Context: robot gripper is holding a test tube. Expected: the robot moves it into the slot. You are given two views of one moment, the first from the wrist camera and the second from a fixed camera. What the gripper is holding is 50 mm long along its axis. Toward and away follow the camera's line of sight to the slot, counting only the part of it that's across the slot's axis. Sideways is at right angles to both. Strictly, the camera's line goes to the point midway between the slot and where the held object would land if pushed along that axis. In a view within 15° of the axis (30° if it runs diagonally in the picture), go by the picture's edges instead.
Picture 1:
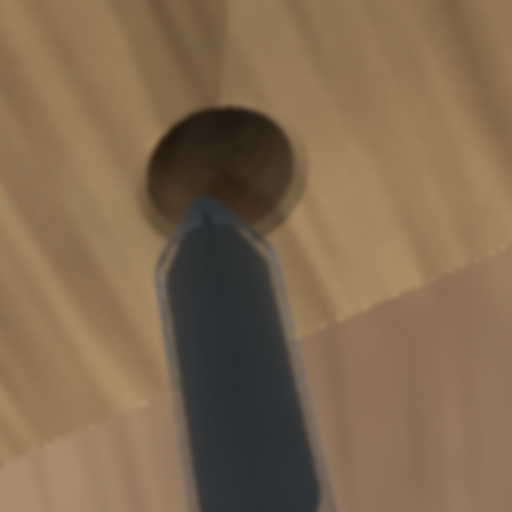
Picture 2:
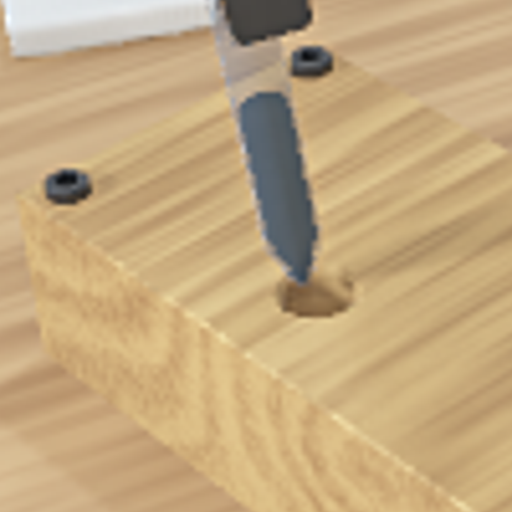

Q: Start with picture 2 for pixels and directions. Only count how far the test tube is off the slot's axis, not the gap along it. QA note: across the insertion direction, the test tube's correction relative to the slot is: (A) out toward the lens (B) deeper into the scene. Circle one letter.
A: A
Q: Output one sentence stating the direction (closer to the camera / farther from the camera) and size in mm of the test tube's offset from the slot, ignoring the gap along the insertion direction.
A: The test tube is 0.9 mm farther from the camera.
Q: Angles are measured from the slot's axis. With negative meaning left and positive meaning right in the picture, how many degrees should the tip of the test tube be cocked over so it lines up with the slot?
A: -6°
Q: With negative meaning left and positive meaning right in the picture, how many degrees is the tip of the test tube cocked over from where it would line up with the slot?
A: 6°
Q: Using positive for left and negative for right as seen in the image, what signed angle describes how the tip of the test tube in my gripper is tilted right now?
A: -6°
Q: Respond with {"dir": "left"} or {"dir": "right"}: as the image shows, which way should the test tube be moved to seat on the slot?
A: {"dir": "right"}
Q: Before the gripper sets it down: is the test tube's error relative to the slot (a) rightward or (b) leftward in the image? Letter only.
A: b
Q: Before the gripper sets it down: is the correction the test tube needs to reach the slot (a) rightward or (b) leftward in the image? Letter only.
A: a
